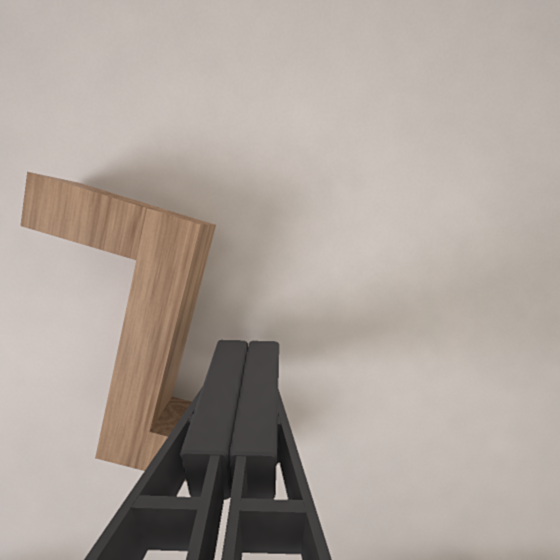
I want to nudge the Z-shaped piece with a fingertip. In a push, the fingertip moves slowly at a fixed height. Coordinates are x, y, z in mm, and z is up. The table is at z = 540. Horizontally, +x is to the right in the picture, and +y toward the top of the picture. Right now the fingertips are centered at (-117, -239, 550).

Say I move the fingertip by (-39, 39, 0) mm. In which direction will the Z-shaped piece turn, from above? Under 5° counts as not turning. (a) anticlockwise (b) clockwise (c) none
a

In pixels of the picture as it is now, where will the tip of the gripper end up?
(126, 250)

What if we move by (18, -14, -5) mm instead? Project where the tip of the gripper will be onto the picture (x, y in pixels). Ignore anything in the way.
(298, 390)

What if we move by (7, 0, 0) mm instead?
(268, 360)

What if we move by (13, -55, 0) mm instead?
(285, 492)

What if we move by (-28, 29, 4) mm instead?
(157, 283)
